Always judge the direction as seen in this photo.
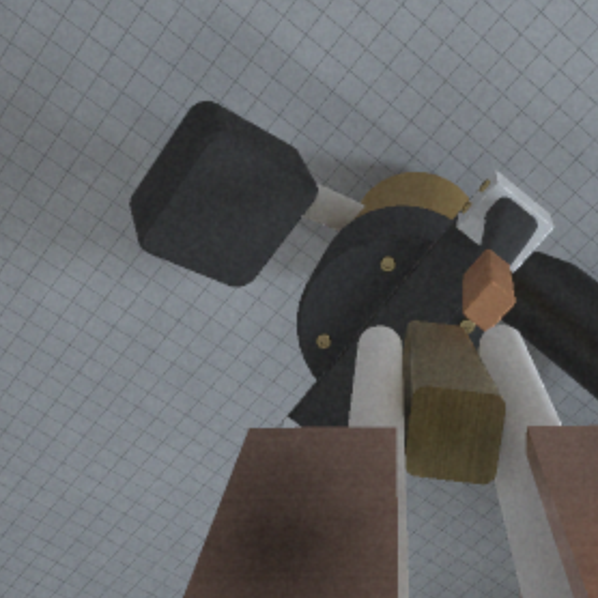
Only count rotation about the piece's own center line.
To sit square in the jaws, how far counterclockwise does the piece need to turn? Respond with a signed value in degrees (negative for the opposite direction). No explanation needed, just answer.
8
